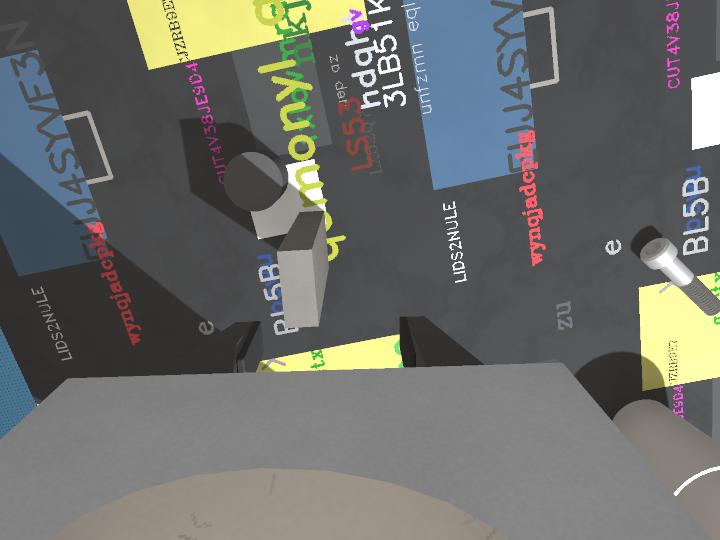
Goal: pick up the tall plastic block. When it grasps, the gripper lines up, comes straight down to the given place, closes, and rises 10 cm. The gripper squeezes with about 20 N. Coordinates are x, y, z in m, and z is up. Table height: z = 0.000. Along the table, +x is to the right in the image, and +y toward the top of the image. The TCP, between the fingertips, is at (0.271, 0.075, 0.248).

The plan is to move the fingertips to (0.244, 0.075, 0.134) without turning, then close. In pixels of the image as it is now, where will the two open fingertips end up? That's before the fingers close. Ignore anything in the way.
(250, 248) and (331, 245)

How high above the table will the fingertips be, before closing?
0.134 m

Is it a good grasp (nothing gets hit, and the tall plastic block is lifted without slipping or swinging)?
No.
